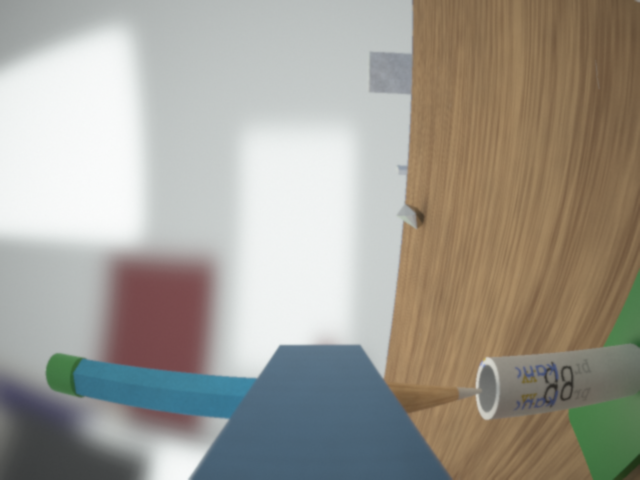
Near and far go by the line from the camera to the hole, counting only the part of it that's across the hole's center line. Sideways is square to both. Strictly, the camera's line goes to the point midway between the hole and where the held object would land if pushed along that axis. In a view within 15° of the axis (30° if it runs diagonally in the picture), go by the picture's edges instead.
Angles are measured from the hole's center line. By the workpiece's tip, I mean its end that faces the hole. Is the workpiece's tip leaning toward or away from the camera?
It's leaning away from the camera.
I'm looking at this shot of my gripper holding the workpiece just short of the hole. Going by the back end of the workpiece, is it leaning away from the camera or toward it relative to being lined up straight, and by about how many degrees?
Toward the camera, 4°
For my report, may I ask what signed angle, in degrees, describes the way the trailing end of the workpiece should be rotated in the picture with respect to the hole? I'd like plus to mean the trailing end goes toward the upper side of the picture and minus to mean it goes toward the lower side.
+4°
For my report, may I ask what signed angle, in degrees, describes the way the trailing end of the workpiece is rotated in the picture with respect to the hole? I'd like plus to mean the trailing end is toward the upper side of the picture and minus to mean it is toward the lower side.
-4°
